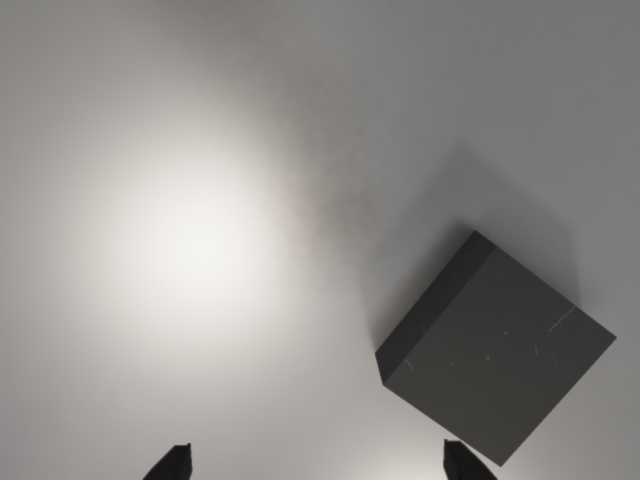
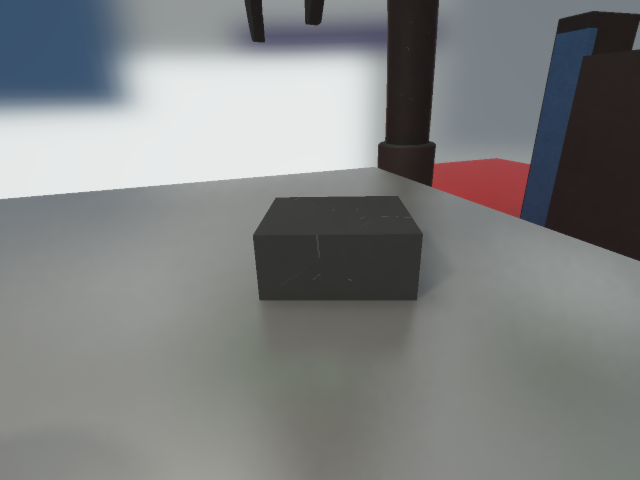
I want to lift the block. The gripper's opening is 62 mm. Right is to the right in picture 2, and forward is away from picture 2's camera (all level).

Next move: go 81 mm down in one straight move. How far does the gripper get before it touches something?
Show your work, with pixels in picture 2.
Path of the gripper's tip: (282, 34) to (290, 169)
Height above the table: 123 mm to 42 mm
Nothing is in the way.
Answer: All the way
